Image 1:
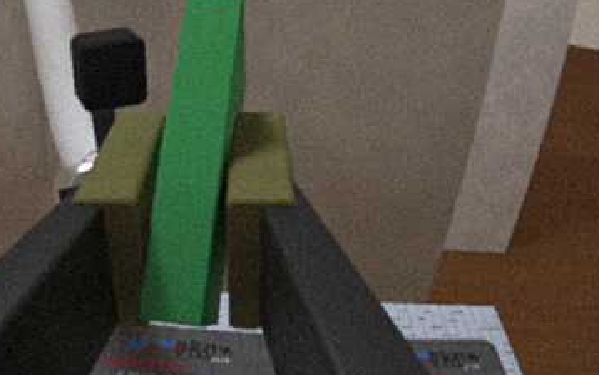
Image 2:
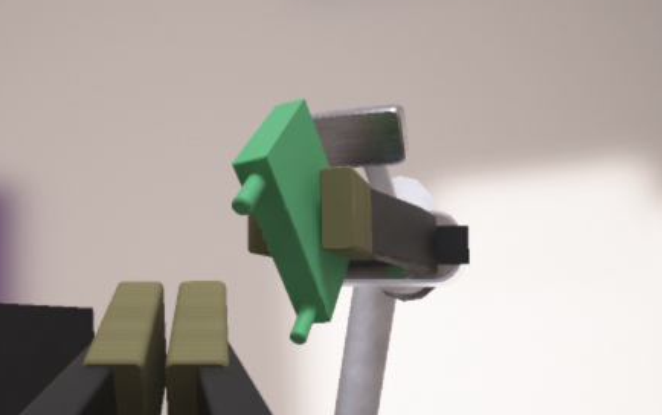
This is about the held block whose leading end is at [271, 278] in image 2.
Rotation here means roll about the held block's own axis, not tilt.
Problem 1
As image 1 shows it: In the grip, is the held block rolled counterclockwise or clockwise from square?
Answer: clockwise

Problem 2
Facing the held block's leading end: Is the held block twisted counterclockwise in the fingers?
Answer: yes

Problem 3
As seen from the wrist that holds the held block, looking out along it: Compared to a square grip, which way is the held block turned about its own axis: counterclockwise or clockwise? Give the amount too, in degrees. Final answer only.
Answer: 6 degrees clockwise
